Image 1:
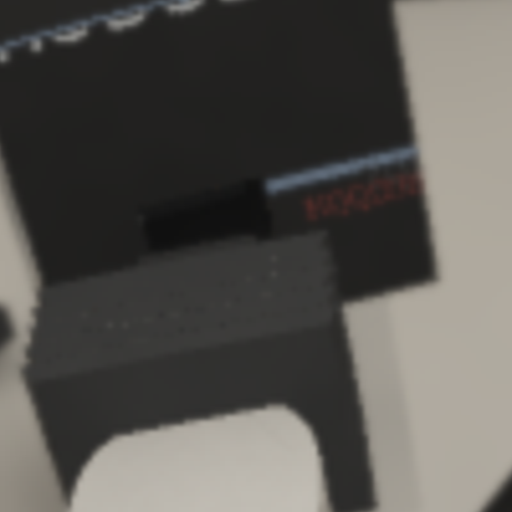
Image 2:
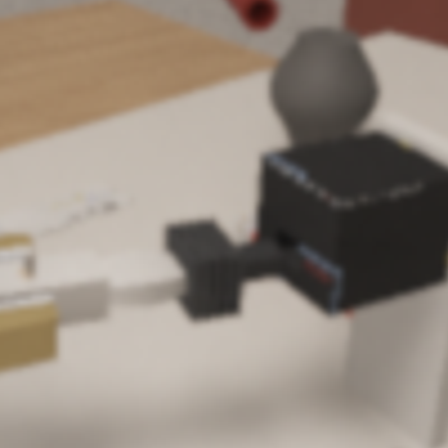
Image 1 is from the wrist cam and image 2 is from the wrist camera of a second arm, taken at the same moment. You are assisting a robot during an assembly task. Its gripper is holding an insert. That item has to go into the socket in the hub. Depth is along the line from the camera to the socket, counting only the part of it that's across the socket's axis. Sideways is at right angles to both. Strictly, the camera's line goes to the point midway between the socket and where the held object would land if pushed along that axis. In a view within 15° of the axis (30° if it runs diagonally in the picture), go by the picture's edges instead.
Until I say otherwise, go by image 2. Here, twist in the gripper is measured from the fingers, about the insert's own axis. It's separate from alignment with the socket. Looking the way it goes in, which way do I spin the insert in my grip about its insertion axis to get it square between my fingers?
Clockwise
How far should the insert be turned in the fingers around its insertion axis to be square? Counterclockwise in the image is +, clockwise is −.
-13°
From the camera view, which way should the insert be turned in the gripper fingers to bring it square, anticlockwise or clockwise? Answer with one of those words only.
clockwise
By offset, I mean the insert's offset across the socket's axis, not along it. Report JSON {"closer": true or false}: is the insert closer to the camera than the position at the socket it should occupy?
{"closer": false}
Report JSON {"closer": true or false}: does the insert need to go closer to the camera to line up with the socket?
{"closer": true}
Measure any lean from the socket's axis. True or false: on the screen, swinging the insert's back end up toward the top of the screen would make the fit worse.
True
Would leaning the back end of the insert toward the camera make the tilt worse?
No
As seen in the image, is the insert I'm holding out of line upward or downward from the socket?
downward
